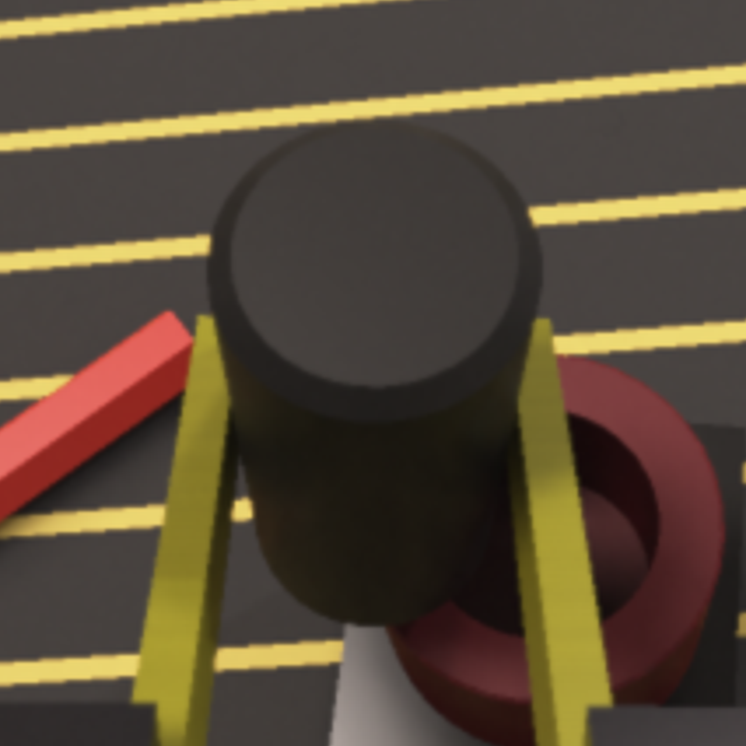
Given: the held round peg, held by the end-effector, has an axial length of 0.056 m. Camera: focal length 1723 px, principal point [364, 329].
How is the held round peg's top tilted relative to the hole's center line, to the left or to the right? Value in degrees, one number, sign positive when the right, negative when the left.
6.1
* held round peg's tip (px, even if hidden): [372, 516]
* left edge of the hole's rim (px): [421, 543]
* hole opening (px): [538, 520]
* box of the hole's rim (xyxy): [419, 408, 659, 638]
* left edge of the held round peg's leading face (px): [275, 532]
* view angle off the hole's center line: 16.8°
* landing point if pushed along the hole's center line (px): [377, 528]
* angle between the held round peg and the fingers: 55.6°
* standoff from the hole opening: 0.0040 m
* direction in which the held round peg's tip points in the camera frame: [0.00, 0.41, 0.91]
